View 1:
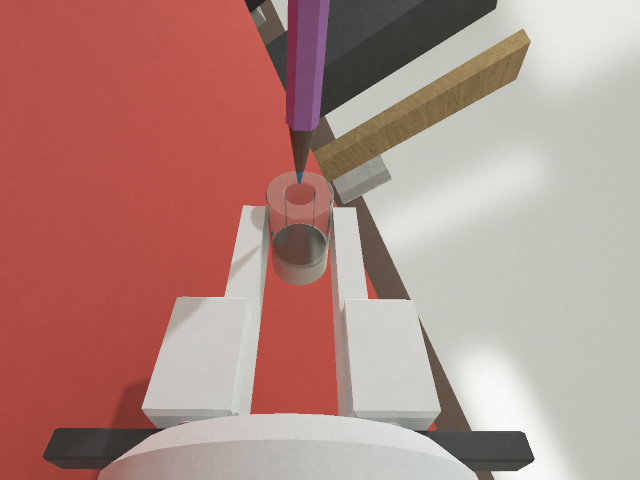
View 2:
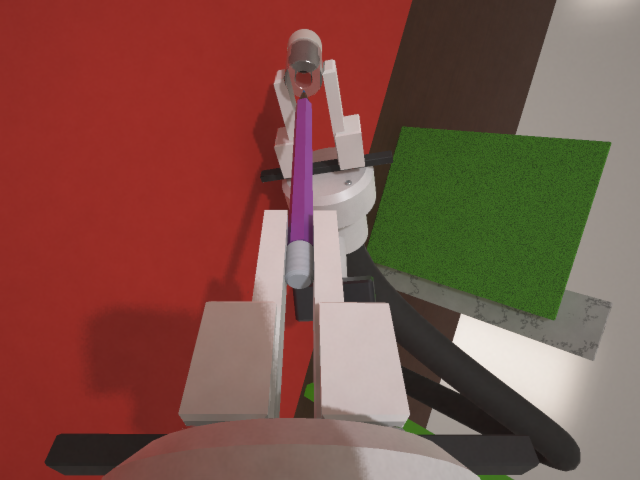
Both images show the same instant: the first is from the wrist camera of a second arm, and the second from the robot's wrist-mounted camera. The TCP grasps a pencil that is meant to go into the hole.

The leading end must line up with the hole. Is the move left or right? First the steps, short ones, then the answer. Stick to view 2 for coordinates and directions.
Leading end at (303, 90), hole at (303, 79)
Gap along the axis ≈ 7.2 mm
Pushed straight in, it lands at (304, 84)
Its miss has a component of 1.1 px right
Scale that way ≈ 1.66 px/mm
Offset = 1.1 / 1.66 = 0.7 mm
Answer: Left

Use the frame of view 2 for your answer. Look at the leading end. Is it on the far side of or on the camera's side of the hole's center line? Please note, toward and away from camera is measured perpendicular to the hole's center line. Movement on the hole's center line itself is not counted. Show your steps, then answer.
View 2: leading end at (303, 90), hole at (303, 79)
View 1: leading end at (299, 183), hole at (299, 192)
Let g be the gap along the axis, d the offset away from view 2's camera, and s the offset to the right in view 2
s ≈ 0.7 mm
In view 2 it looks 5.9 mm out along the axis: 0.48 g + 0.88 d = 5.9
In view 1 it looks 3.1 mm out along the axis: 0.71 g - 0.68 d - 0.2 s = 3.1
Solving: g = 7.2 mm, d = 2.8 mm
Answer: Far side

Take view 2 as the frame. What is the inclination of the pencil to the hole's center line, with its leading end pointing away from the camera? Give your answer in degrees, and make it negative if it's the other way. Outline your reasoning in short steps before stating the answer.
If it were straight, the pencil would be seen about 30° from end-on
It's seen about 22° from end-on
Its rear end leans 30 - 22 = 8° towards the camera, so its leading end points away from the camera
Answer: 8

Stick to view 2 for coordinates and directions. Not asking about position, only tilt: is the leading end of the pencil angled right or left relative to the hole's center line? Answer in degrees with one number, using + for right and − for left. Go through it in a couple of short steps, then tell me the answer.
Leading end at (303, 90)
50 mm back along its center line: (302, 132)
If it were straight, that would be at (301, 144)
The difference has a component of 0.5 px right
At about 2.0 px/mm, that's 0.5 / 2.0 = 0.2 mm
Its rear end leans asin(0.2 / 50) = 0° that way
Answer: 0
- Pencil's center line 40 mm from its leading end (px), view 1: (306, 44)
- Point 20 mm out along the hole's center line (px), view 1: (299, 143)
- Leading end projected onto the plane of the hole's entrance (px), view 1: (299, 199)

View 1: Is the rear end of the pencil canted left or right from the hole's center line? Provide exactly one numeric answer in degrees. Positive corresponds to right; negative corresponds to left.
3

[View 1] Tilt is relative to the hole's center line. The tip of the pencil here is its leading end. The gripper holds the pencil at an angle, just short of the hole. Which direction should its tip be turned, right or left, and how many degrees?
Right, 3 degrees
